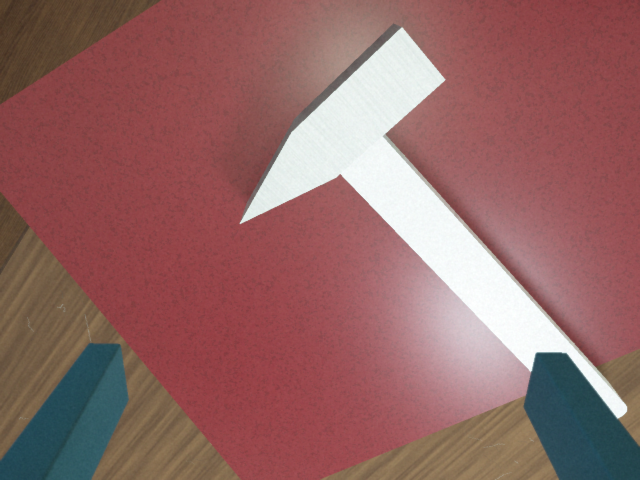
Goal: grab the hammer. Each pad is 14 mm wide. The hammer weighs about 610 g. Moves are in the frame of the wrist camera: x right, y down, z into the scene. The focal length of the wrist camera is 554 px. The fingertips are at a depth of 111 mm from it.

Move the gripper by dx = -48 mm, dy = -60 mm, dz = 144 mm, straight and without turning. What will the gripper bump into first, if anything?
The hammer
